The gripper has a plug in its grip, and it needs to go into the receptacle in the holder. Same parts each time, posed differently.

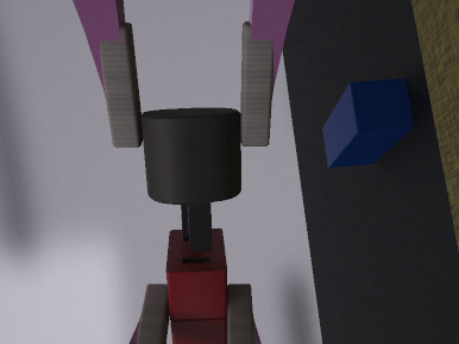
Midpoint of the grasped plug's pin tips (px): [196, 243]

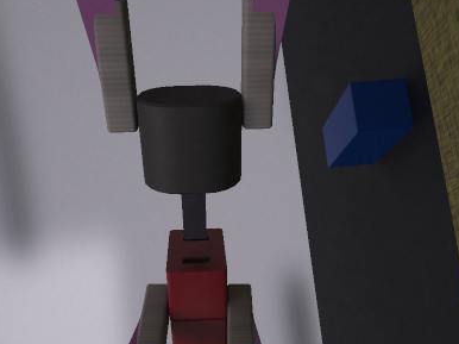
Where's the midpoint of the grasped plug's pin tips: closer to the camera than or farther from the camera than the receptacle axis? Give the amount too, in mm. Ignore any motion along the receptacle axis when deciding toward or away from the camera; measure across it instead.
0 mm
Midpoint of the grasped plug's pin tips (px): [195, 227]

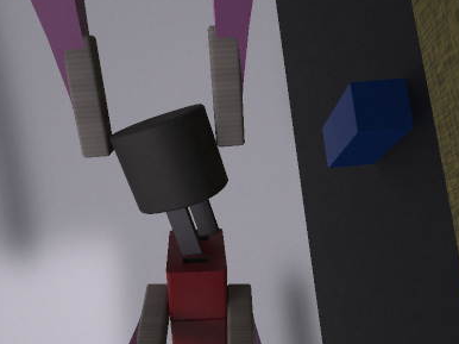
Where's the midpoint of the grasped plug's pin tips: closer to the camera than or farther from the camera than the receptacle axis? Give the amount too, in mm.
0 mm
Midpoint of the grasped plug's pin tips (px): [202, 243]

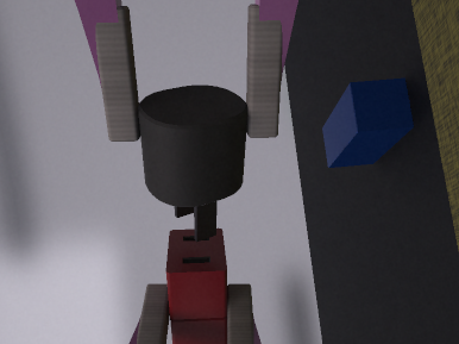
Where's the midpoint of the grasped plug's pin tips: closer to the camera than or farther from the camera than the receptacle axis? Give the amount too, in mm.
Farther, 3 mm
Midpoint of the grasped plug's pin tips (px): [194, 226]
